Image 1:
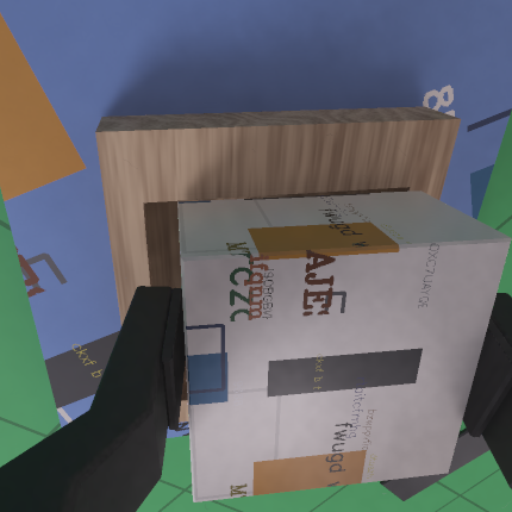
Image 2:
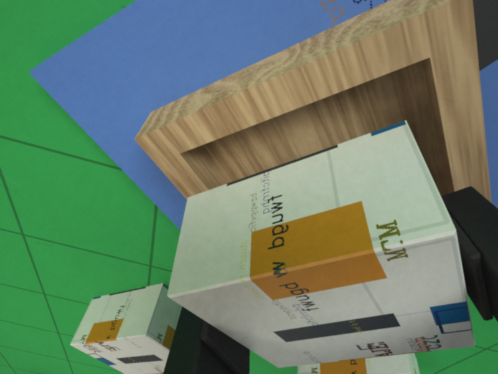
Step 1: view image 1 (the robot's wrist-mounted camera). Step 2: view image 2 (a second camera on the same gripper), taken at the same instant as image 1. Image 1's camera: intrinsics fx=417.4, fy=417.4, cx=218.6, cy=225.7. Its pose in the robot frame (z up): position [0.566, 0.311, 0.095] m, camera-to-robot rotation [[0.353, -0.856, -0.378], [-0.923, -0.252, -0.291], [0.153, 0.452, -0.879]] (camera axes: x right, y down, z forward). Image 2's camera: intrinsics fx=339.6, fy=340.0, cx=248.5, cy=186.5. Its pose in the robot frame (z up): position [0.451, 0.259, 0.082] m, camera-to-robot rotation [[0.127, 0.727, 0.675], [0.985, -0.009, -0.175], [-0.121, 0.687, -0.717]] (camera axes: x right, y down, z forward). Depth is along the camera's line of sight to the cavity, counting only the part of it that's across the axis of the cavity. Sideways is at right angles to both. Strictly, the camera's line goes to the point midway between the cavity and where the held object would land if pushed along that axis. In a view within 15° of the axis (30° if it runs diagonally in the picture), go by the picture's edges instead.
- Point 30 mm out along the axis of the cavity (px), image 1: [319, 410]
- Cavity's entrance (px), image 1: [273, 305]
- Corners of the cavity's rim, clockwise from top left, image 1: [143, 202], [409, 187], [366, 377], [160, 403]
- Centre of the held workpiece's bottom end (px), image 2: [322, 225]
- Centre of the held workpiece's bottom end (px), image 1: [295, 302]
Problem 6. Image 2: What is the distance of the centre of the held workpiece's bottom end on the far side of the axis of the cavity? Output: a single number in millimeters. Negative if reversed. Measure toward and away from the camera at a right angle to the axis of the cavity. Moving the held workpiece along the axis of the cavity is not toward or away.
+4.7
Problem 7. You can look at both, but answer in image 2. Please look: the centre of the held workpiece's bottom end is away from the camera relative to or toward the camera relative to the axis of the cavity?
Away
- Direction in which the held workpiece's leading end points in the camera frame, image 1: [-0.11, -0.37, 0.92]
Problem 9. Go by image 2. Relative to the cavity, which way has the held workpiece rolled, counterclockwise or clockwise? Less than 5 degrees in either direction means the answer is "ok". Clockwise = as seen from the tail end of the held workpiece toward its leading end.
ok
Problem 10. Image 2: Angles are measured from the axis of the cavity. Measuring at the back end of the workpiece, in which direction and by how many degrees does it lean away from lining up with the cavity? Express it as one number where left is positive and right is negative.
-4°
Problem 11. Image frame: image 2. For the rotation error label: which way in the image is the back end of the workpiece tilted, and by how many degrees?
Right, 4°
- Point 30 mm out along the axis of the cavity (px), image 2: [336, 307]
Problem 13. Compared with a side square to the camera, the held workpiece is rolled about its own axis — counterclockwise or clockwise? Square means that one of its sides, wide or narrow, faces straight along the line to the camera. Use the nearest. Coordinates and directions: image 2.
Counterclockwise
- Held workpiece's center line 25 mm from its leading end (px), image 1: [335, 380]
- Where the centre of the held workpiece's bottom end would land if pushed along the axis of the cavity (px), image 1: [289, 290]
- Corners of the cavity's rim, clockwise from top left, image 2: [179, 153], [430, 57], [463, 241], [276, 275]
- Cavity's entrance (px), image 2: [329, 200]
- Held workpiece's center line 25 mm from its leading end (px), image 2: [335, 319]
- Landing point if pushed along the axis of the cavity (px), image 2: [321, 212]
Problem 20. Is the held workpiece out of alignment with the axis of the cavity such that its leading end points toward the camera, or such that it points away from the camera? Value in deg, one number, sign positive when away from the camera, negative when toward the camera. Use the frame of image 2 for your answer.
-4
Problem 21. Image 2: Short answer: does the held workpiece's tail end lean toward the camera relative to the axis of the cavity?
No
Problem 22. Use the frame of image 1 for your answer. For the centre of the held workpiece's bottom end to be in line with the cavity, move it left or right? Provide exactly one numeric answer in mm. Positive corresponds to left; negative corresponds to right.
+4.7
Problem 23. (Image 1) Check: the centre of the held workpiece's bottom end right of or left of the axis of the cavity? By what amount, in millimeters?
Right, 4.7 mm
